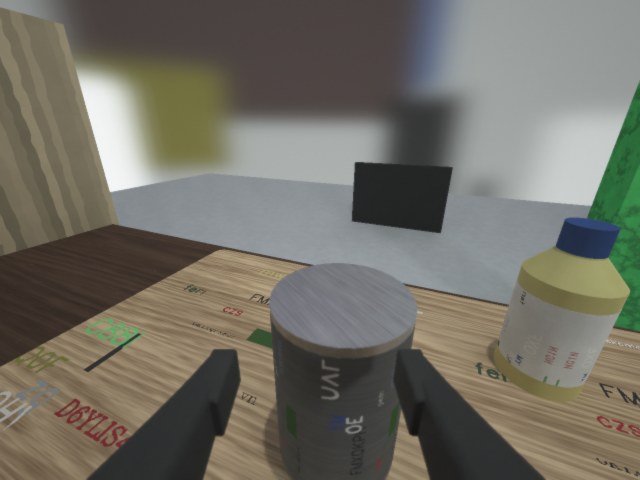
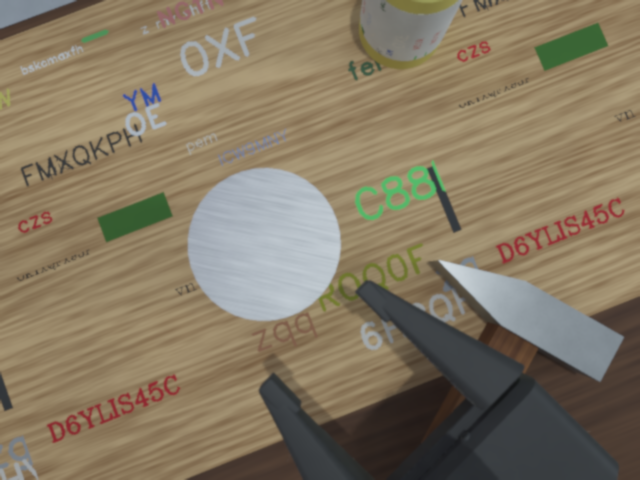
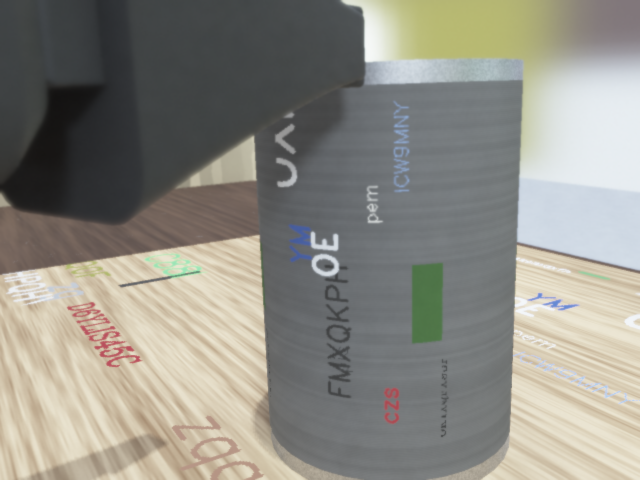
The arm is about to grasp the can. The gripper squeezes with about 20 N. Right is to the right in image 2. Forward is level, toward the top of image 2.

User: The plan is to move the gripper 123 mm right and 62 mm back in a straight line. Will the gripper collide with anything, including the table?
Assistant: No.
